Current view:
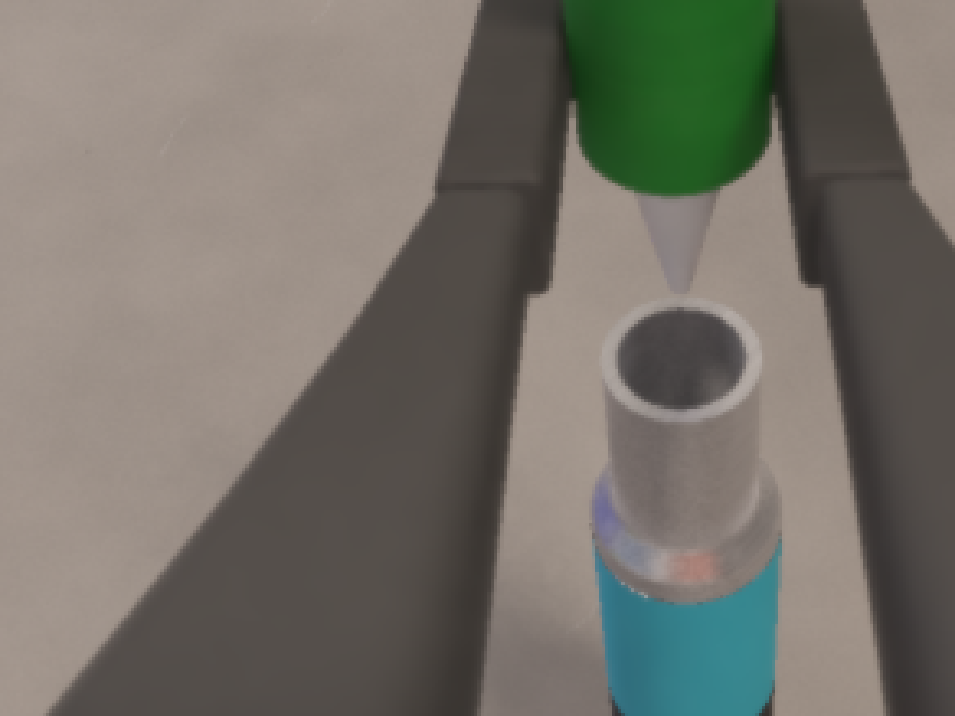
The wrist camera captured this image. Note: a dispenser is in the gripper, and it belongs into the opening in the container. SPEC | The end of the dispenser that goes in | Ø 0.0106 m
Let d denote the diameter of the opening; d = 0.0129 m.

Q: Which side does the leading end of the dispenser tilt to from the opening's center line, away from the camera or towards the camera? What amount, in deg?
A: Away, 1°
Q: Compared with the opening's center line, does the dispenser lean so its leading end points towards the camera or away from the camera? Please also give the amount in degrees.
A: Away, 1°
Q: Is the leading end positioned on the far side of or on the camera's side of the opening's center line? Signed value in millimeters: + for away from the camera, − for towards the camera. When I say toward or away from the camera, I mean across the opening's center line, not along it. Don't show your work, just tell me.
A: 4.6
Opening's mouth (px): (681, 357)
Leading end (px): (679, 286)
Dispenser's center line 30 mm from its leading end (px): (671, 57)
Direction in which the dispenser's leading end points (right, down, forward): [0.03, 0.62, 0.78]
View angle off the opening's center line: 39°
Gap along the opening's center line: 5.4 mm
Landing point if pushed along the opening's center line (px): (681, 322)
